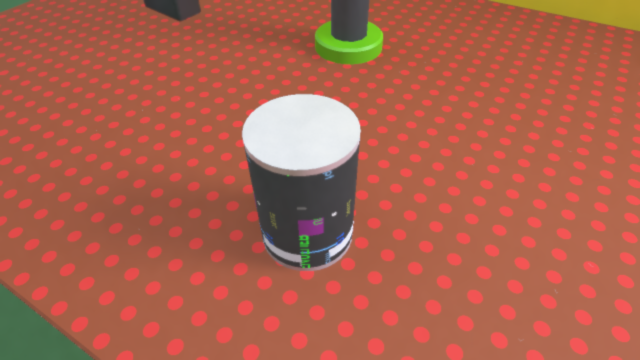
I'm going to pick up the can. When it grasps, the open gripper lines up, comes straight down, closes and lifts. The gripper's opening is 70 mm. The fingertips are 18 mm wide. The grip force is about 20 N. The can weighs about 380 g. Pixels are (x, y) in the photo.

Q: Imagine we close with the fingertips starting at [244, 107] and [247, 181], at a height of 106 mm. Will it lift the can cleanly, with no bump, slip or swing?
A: No
